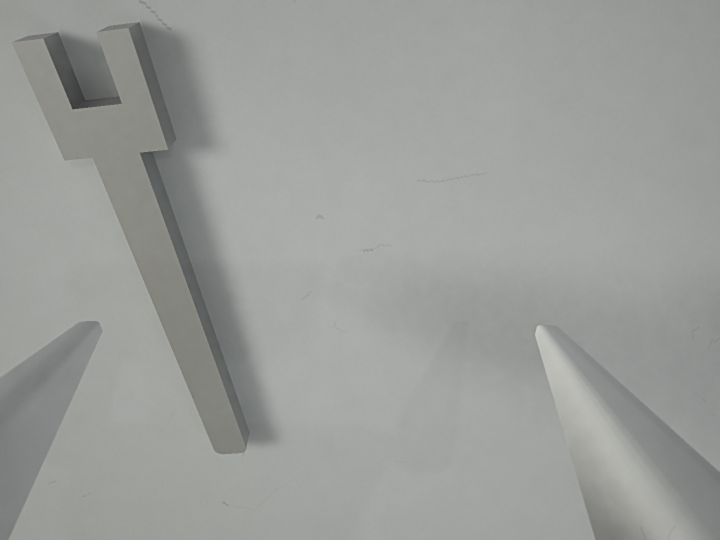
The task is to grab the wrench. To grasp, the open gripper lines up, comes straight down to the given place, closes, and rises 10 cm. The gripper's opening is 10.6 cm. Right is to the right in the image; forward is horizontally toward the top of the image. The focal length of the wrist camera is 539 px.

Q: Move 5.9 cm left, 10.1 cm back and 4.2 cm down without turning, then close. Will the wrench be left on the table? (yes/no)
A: yes

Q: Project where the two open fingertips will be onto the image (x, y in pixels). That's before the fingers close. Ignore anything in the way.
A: [66, 447] and [322, 450]
